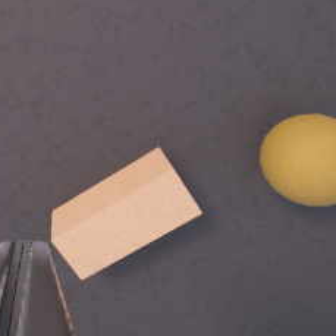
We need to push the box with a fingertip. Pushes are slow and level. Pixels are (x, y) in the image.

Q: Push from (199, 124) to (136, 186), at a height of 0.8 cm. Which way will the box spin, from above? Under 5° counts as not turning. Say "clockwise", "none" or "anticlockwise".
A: none
